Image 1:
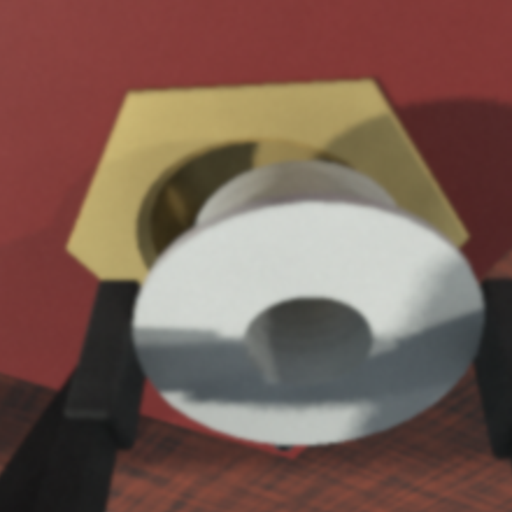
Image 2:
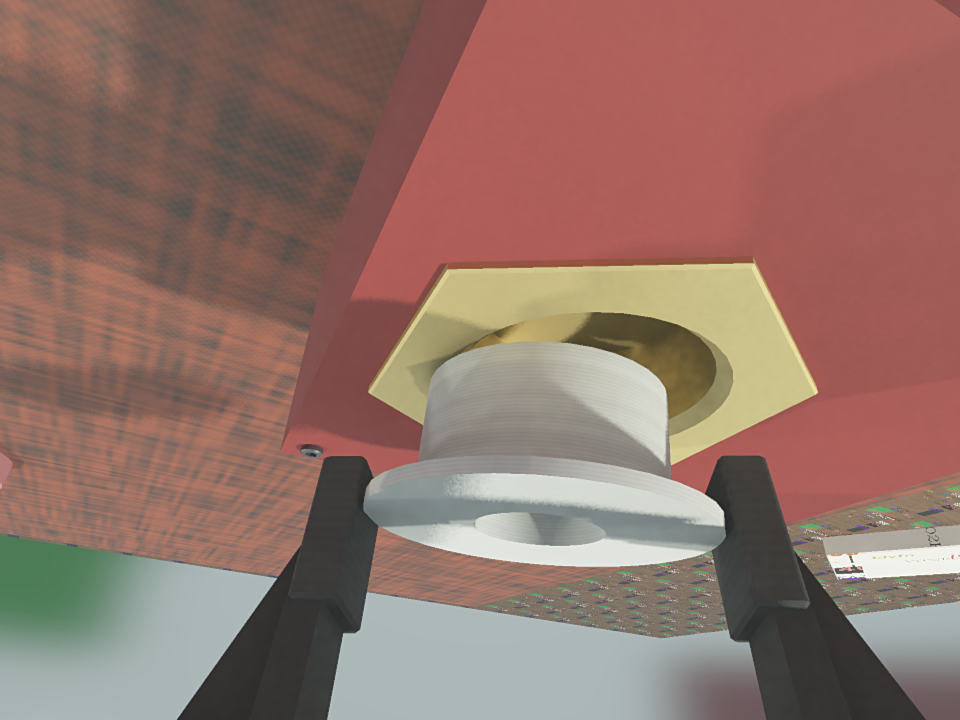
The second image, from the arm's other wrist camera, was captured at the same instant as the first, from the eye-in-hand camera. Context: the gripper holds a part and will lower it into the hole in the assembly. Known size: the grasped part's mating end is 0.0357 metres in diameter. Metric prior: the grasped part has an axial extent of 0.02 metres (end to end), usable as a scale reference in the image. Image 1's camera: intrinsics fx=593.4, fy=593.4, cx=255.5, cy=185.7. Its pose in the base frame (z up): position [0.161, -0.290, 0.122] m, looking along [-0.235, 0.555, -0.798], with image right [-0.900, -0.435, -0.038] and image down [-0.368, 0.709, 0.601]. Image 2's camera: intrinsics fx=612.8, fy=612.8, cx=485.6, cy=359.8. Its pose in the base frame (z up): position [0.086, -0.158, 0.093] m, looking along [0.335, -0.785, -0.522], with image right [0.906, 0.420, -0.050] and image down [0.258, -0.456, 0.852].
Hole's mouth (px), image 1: (262, 244)
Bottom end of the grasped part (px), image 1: (298, 251)
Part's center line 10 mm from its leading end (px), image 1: (302, 294)
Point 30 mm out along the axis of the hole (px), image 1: (255, 403)
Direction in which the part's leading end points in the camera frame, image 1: [-0.01, -0.56, 0.83]
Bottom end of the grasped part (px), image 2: (545, 400)
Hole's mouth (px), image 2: (584, 394)
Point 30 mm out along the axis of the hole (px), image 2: (592, 600)
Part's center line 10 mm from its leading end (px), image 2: (542, 463)
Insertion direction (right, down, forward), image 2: [0.05, -0.85, 0.52]
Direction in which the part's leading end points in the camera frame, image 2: [0.09, -0.88, 0.47]
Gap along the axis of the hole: 1 mm
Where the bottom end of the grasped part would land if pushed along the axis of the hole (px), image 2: (545, 393)
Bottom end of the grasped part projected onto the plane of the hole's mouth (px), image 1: (298, 245)
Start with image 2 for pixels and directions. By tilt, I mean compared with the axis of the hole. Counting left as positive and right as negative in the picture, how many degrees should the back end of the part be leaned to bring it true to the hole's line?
-2.9°
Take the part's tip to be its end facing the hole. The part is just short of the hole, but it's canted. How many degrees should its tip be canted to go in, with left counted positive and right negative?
+2.9°
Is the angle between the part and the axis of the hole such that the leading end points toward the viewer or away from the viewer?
Toward
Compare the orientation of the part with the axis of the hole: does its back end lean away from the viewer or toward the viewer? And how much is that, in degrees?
2.7° away
